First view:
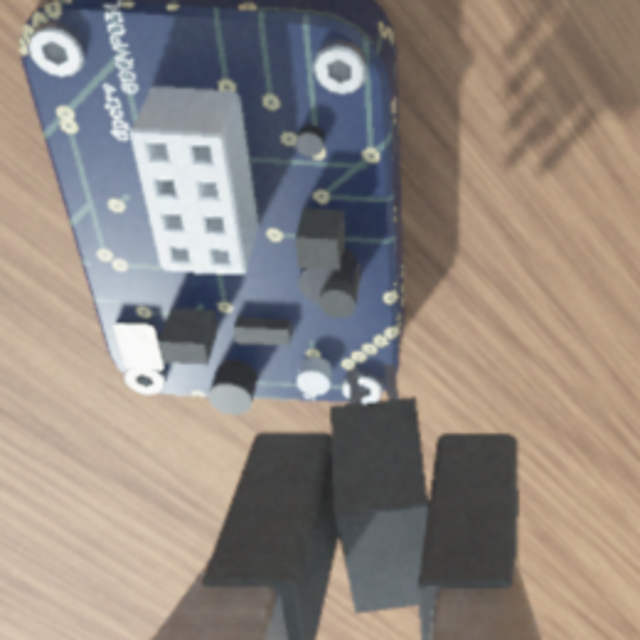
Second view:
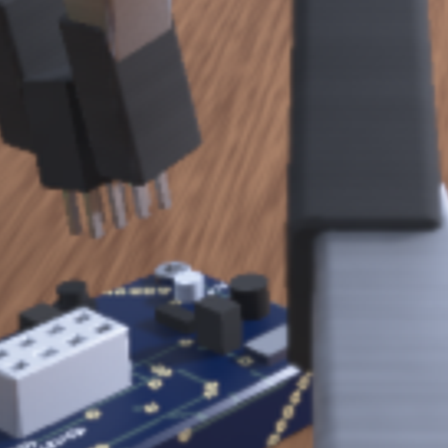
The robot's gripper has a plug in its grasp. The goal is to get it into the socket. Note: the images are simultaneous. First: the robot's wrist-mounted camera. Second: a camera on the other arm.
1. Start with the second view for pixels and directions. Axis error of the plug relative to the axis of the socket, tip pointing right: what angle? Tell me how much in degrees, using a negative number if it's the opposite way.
5.6
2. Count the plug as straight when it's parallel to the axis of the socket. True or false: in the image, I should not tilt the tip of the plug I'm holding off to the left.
False
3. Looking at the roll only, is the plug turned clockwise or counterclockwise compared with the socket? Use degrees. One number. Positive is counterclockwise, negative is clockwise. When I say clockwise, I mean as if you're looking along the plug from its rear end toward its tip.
3.4
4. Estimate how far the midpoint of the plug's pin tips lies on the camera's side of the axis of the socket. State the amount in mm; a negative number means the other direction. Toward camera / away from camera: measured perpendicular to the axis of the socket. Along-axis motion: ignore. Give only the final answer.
-36.1
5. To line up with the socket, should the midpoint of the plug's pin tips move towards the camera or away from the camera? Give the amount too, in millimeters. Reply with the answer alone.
Towards, 36.1 mm
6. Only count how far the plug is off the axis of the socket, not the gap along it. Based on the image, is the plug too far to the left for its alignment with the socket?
No
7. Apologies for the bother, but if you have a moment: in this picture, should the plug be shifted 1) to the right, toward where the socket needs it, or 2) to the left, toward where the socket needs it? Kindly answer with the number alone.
2
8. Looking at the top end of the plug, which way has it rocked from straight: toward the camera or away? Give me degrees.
Away from the camera, 7.4°
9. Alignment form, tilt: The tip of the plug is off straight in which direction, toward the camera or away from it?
The tip is off straight by 7.4° toward the camera.
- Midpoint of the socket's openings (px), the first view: [190, 207]
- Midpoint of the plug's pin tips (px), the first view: [377, 408]
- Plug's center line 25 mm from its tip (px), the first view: [388, 550]
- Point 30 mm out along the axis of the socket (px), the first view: [127, 381]
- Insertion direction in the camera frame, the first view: [0.00, -0.73, 0.68]
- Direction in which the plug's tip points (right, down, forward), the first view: [-0.16, -0.73, 0.67]
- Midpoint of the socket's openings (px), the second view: [49, 340]
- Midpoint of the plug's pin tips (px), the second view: [121, 220]
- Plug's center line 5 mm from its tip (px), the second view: [116, 191]
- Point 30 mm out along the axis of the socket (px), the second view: [32, 148]
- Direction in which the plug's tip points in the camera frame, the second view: [0.16, 0.98, 0.14]
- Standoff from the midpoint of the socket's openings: 2.6 mm
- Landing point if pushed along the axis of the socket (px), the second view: [122, 234]
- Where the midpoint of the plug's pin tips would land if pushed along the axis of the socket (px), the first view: [379, 395]
